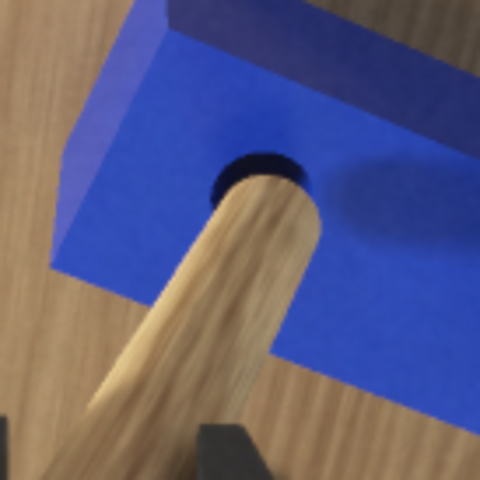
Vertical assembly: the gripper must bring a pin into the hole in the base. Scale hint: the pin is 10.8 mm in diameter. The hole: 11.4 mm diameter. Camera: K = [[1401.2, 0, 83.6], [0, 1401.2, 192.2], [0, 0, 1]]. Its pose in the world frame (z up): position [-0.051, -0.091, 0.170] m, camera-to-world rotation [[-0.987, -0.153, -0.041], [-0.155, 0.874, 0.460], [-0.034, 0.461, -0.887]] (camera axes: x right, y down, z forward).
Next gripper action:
Swing the pin's tail end 15° right and 9° away from the camera, pivoting on its tip. Move the pin 2.0 mm away from the camera. Then guide it straight in.

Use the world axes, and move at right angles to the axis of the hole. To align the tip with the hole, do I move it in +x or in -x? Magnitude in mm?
-x, 0.5 mm

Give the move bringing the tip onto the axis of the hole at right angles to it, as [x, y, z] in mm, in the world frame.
[-0.5, 1.9, 0.0]

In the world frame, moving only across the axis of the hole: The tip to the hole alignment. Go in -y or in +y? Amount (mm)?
+y, 1.9 mm

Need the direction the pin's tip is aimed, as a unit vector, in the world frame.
[-0.30, 0.06, -0.95]

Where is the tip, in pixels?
(269, 223)

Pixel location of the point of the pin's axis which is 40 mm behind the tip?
(168, 407)

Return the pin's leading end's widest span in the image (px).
104 px

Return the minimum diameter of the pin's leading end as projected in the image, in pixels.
93 px

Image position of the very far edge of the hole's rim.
(269, 241)

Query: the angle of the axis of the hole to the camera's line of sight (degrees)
28°

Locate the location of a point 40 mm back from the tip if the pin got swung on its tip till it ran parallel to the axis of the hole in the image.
(310, 465)

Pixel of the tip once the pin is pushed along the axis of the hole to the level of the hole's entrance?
(261, 182)
